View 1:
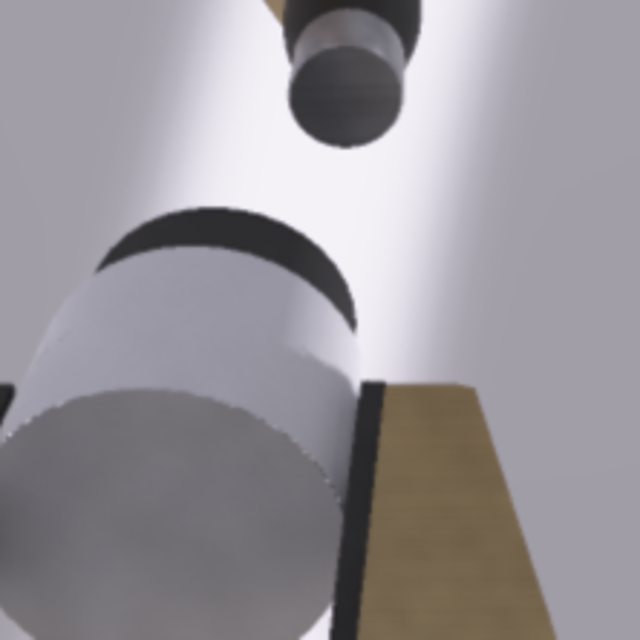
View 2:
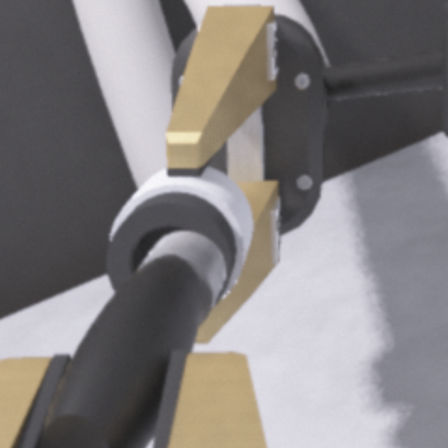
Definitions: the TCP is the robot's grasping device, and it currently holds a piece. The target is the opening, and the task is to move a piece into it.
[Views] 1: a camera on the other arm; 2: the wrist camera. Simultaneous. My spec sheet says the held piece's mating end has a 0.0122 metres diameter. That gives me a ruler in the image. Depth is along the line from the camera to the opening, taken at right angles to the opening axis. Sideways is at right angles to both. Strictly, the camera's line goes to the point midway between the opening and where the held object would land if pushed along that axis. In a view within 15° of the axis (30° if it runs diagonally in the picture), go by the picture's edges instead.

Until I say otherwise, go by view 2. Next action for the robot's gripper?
Tilt the piece's rear end 5° to the near side, pivoting on its leading end. Move the piece 3.1 mm left and 11.6 mm to the far side. Then guide it straight in.
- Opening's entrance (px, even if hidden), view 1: (222, 322)
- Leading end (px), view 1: (346, 97)
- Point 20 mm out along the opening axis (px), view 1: (257, 200)
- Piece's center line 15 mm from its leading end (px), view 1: (350, 45)
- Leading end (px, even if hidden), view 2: (187, 267)
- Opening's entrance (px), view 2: (168, 264)
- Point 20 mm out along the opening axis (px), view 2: (145, 305)
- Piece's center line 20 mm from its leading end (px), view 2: (152, 327)
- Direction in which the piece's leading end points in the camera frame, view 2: [0.07, -0.17, 0.98]
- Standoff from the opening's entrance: 26.4 mm
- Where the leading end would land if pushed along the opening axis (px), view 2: (212, 218)
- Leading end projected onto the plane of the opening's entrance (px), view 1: (317, 240)
